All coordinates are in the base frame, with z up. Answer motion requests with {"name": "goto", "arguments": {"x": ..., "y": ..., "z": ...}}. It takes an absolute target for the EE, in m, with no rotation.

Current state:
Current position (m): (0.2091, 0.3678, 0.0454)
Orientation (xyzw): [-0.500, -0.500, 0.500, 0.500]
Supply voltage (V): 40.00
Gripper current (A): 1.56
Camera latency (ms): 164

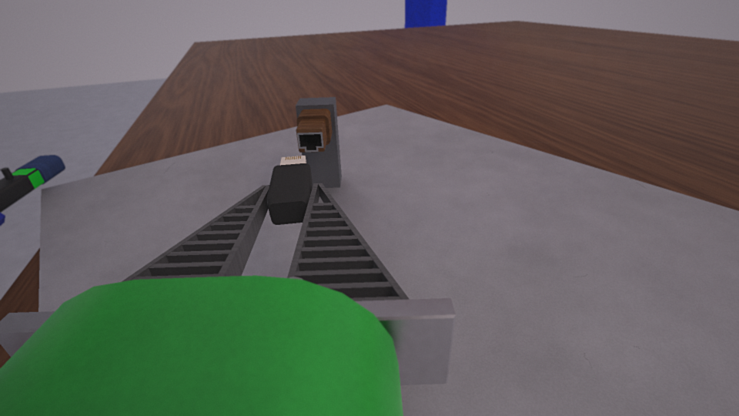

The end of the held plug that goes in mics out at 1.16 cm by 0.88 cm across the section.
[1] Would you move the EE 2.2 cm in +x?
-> {"name": "goto", "arguments": {"x": 0.2311, "y": 0.3678, "z": 0.0454}}
